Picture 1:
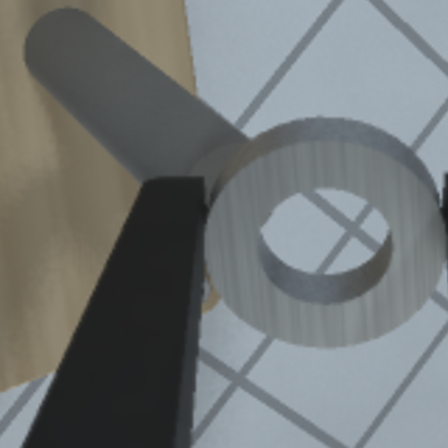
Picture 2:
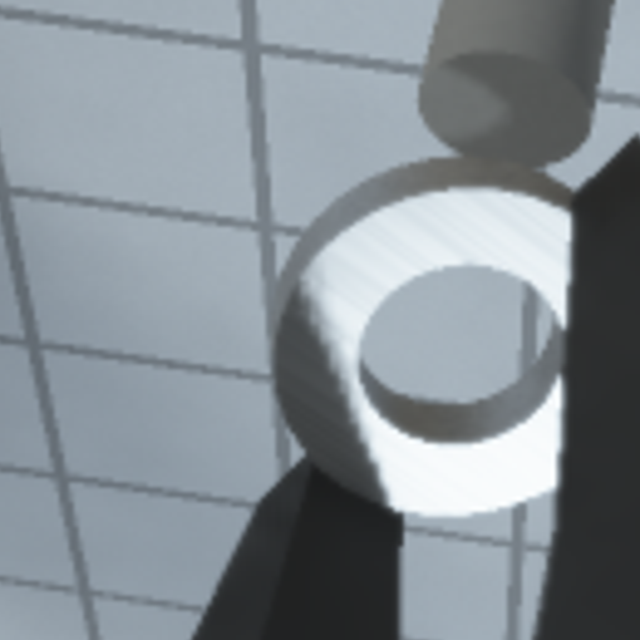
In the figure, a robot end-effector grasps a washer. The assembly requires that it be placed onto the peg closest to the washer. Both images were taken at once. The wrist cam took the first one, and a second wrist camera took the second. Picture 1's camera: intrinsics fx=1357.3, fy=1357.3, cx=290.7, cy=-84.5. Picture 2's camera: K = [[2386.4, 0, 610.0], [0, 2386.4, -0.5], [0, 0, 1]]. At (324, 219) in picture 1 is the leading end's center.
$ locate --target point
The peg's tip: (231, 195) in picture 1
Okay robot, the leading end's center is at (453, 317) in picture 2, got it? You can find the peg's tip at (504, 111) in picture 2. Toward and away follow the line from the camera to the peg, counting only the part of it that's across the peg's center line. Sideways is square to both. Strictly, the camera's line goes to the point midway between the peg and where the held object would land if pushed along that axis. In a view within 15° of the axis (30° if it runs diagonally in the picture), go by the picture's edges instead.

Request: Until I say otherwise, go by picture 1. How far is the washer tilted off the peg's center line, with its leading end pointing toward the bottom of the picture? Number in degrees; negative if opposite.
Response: -25
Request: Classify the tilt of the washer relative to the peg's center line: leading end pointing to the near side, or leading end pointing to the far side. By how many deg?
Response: 16° to the far side
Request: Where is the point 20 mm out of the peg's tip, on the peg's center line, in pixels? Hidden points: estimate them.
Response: (324, 277)
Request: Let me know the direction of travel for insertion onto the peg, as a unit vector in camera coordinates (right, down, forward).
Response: [-0.47, -0.20, 0.86]
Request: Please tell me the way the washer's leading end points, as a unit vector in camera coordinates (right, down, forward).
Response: [0.01, -0.35, 0.94]
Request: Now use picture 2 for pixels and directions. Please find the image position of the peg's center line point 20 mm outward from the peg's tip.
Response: (449, 364)
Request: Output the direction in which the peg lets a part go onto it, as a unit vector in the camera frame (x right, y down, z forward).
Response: [0.13, -0.72, 0.68]
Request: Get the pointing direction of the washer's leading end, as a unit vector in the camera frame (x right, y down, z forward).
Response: [-0.16, -0.38, 0.91]
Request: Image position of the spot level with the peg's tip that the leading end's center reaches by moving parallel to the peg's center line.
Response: (490, 150)
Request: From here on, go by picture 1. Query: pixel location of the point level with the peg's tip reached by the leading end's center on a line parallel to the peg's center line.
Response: (260, 167)
